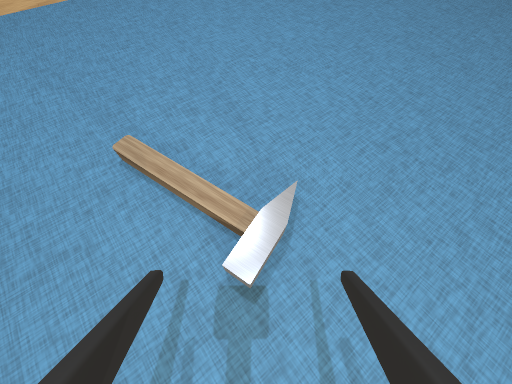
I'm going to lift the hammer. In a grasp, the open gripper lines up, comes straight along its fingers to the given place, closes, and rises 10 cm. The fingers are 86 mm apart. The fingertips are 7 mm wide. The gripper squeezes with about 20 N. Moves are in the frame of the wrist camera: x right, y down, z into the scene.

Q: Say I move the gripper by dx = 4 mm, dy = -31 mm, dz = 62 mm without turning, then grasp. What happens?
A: It slips out of the fingers as they lift.

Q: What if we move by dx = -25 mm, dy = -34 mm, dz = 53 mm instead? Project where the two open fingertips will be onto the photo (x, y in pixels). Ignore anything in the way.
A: [161, 200] and [278, 201]

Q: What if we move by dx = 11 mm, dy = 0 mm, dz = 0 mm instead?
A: [186, 275] and [363, 275]

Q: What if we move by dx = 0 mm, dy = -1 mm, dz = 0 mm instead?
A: [163, 273] and [340, 273]

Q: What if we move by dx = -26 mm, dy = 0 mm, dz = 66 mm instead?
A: [166, 242] and [275, 243]
